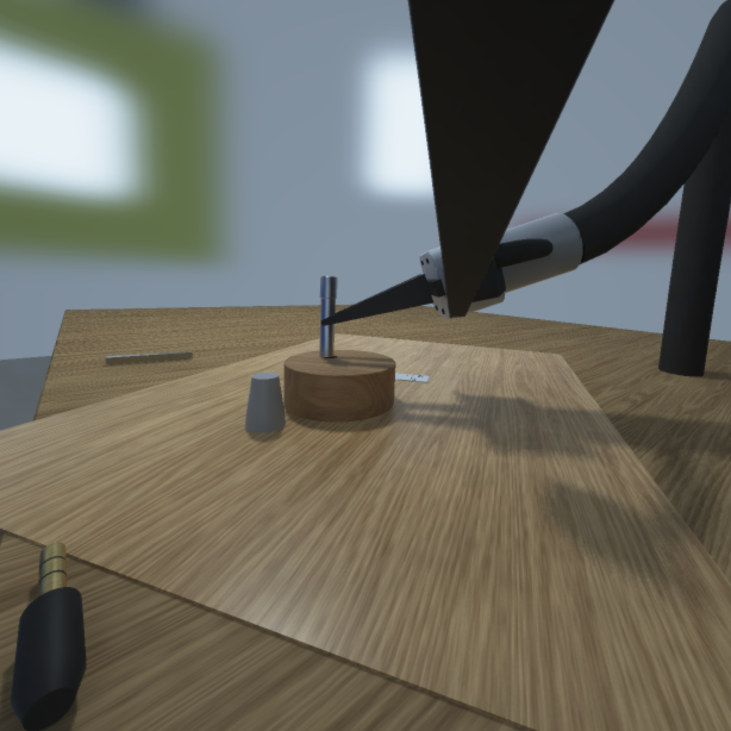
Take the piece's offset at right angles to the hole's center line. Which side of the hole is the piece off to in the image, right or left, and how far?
Left, 3 mm
